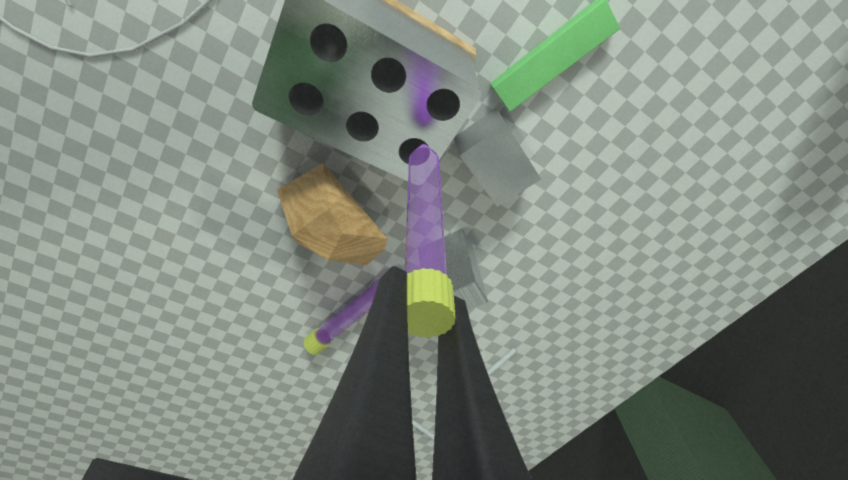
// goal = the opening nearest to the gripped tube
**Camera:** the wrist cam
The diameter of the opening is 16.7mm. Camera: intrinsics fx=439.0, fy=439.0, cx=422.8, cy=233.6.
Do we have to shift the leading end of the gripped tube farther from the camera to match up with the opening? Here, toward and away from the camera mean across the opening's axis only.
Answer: Yes
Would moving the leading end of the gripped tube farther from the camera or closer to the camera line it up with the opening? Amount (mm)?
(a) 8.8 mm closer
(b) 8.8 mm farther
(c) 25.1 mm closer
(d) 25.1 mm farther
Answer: b
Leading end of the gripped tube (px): (423, 147)
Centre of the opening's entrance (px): (414, 152)
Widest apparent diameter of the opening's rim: 31 px
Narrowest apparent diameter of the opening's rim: 28 px
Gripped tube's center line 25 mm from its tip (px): (424, 174)
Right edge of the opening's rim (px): (430, 152)
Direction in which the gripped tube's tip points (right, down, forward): [-0.01, -0.65, 0.76]
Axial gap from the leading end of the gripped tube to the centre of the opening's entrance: 10.9 mm
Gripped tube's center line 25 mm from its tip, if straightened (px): (424, 174)
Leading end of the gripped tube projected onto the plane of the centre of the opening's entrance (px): (423, 137)
